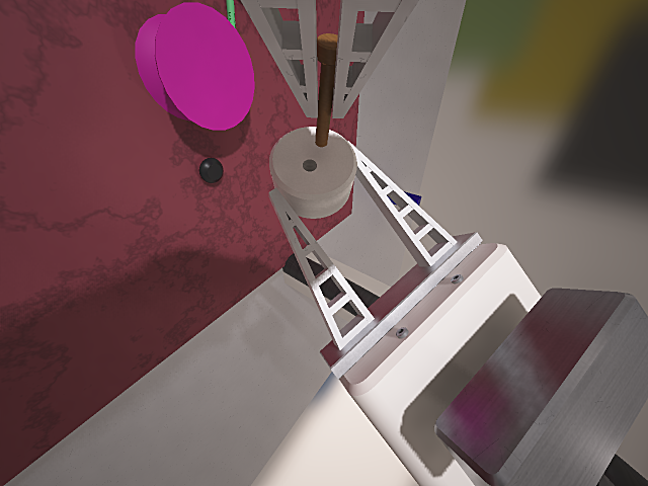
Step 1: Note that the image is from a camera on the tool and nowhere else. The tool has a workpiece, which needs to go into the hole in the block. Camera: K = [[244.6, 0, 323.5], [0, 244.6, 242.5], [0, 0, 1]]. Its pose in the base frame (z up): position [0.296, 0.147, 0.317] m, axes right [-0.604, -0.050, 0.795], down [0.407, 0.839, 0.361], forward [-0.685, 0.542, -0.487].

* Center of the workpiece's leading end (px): (321, 144)
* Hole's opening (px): (309, 165)
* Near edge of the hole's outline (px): (309, 171)
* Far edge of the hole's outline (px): (310, 159)
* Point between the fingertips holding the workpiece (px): (325, 109)
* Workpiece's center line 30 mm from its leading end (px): (329, 64)
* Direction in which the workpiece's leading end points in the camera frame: [-0.09, 0.48, 0.87]
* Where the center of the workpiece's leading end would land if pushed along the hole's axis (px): (320, 149)
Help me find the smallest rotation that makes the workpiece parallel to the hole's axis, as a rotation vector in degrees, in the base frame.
[-4, 1, 8]
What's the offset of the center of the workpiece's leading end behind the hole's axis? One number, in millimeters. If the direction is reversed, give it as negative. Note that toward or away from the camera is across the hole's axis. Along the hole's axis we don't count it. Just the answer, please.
8.5
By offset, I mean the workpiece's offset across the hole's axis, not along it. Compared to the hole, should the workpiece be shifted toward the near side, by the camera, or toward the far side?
Toward the near side, 8.5 mm.
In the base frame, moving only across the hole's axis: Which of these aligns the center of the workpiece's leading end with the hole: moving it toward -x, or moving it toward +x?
+x
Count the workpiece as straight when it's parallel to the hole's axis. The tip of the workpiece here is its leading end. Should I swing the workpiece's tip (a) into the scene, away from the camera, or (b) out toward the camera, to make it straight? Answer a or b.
a
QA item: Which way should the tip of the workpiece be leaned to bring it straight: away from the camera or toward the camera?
The tip should be leaned 9° away from the camera.
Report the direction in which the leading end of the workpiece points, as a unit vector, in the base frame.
[-0.35, 0.88, -0.33]
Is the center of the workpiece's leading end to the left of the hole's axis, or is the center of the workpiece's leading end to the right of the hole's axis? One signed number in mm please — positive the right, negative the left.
4.5
